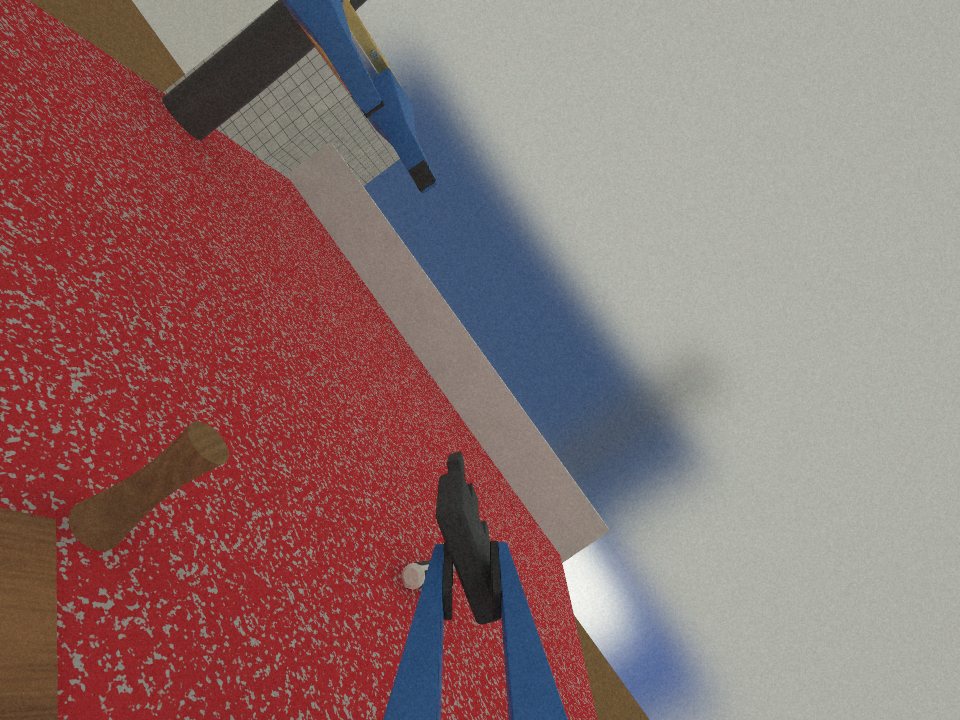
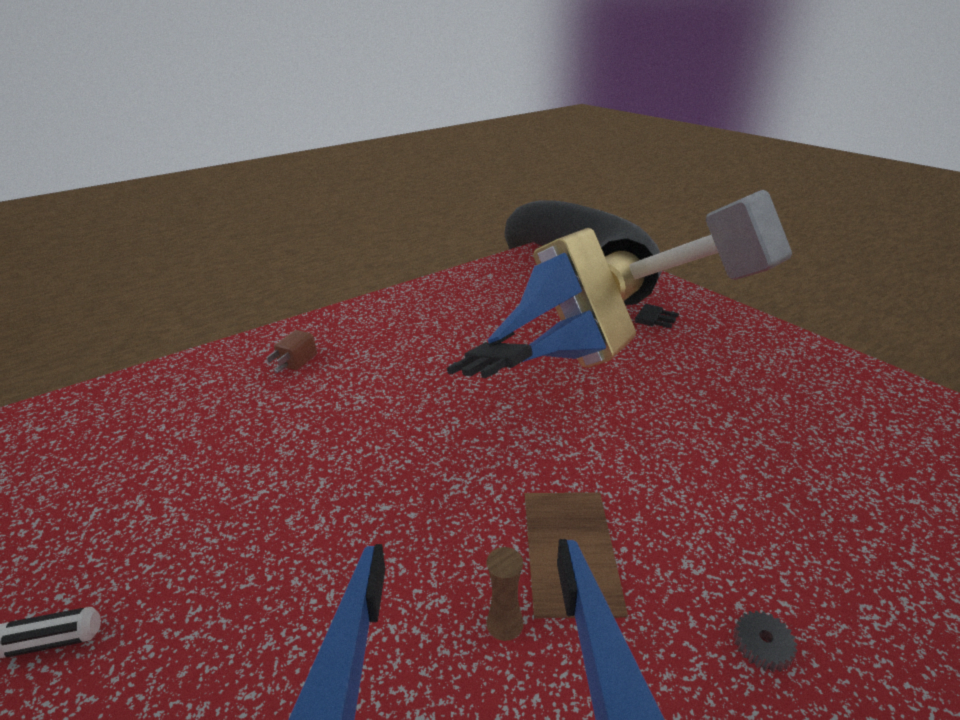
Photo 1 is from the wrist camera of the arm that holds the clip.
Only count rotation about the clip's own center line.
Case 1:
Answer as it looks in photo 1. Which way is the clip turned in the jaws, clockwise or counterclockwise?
counterclockwise
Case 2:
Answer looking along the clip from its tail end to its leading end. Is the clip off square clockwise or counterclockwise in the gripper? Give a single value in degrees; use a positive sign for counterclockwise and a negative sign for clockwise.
17
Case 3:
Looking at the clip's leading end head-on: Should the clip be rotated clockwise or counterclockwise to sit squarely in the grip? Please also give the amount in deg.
counterclockwise, 17 degrees
